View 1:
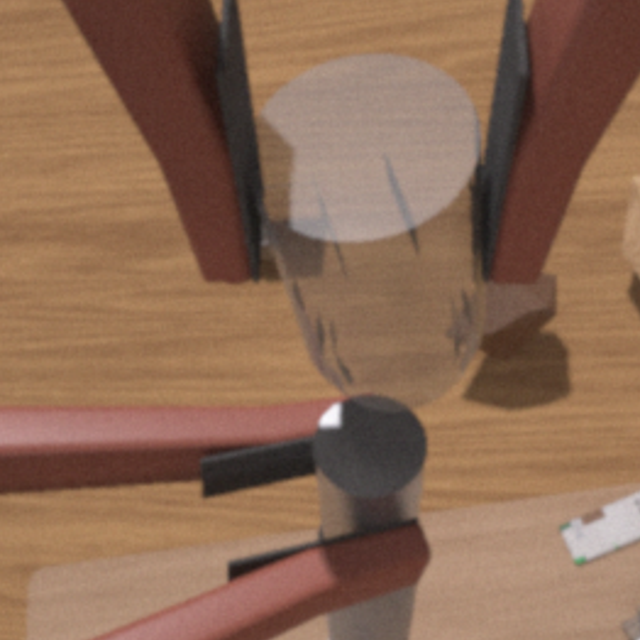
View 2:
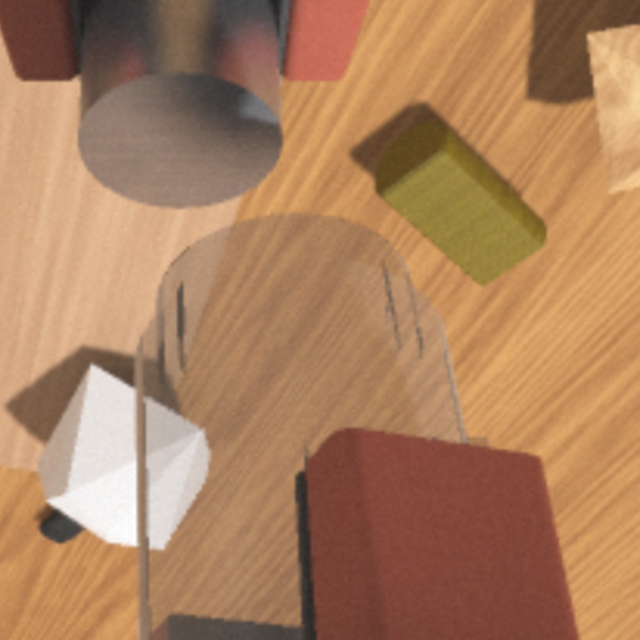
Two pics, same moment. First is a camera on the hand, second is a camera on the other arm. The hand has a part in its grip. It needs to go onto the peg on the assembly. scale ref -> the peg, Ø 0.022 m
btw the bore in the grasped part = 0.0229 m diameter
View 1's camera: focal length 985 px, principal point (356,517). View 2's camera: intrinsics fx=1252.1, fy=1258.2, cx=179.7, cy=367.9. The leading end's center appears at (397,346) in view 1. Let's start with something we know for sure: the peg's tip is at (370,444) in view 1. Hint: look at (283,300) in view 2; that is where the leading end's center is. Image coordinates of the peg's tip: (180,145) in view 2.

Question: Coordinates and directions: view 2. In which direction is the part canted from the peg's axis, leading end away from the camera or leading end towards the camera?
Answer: away

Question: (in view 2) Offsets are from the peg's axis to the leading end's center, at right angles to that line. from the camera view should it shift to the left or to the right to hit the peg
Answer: to the left

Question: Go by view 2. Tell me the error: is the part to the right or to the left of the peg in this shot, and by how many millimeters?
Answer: To the right, 10.6 millimeters

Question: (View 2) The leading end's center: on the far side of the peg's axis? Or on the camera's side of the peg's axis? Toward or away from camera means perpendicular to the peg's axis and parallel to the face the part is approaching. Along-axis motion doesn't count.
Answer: far side

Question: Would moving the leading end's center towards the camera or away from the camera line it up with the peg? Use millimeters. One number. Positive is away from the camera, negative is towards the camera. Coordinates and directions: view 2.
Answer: -9.0
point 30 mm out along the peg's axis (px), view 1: (371,363)
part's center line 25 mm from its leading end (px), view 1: (382,262)
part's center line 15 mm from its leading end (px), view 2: (295,415)
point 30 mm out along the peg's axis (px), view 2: (180,390)
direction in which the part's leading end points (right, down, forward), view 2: [-0.04, -0.80, 0.60]
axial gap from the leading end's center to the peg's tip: 14.3 mm
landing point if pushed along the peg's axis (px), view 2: (277,194)
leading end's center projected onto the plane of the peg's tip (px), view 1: (395,384)
